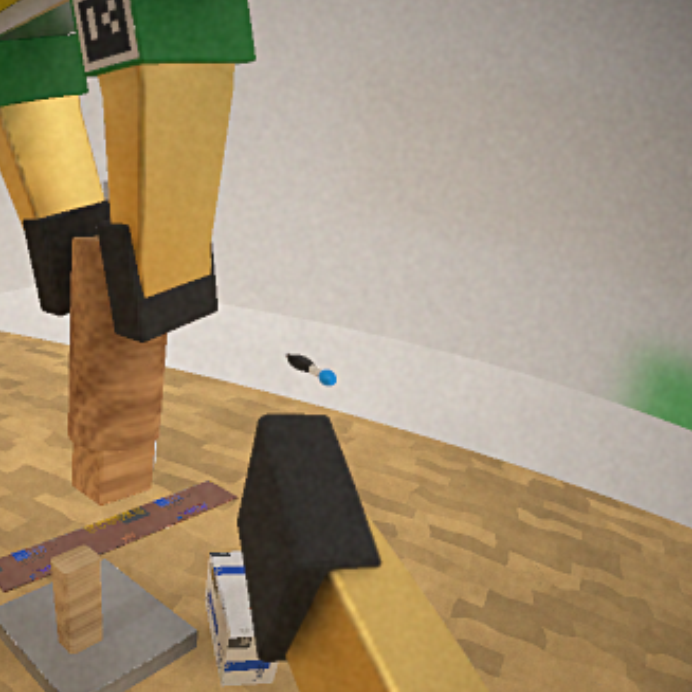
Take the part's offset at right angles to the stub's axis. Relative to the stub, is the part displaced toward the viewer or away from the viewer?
Away from the viewer

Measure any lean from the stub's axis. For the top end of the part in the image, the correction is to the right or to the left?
left

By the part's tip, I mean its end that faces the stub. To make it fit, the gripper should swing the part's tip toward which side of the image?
Right

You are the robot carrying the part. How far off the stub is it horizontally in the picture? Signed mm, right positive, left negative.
+10.8 mm

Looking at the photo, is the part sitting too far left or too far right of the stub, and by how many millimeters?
Too far right, 10.8 mm

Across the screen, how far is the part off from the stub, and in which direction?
10.8 mm to the right
